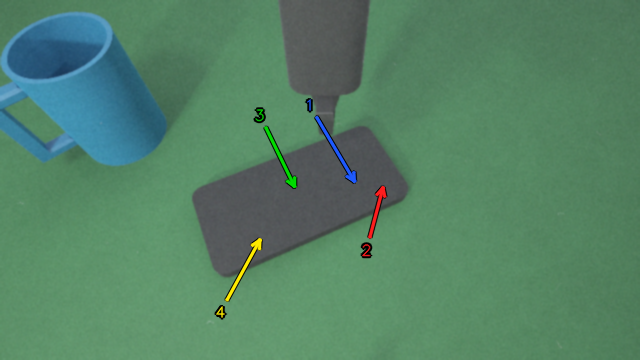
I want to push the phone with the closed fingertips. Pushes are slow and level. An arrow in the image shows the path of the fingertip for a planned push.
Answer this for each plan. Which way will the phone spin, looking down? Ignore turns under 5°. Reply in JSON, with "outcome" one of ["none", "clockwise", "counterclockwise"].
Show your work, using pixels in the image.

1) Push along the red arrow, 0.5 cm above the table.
Center of mass: [300, 194]
Path: [369, 237] to [382, 187]
Looking along the push, its line passes 6.0 cm right of the center of mass.
Pushing on the right turns it counterclockwise.
Answer: {"outcome": "counterclockwise"}
